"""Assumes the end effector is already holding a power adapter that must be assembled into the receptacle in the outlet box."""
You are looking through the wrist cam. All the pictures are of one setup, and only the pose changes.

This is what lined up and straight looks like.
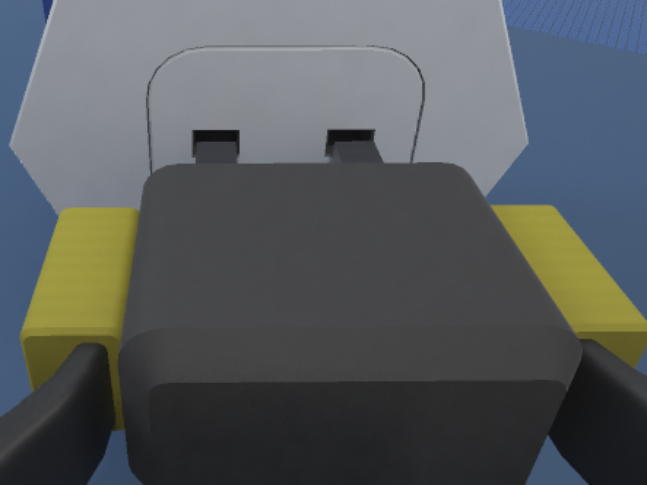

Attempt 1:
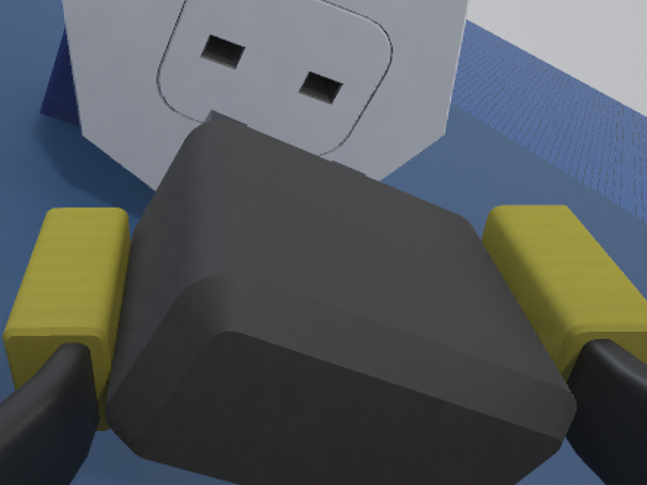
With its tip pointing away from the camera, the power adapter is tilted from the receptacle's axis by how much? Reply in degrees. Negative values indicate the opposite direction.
-1.2

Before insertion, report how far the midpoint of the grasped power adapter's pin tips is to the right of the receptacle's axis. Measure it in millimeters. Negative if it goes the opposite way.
0.0

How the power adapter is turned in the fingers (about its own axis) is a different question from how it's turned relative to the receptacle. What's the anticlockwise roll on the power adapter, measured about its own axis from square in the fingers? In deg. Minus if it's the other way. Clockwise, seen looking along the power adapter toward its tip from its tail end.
-26.2

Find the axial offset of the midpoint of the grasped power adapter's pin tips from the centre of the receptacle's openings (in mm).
28.8 mm
